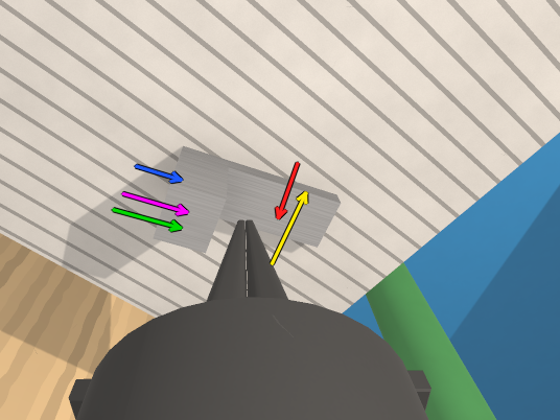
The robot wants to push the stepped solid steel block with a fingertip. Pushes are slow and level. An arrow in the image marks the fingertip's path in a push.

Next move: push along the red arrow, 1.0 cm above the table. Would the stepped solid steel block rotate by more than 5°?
Yes.
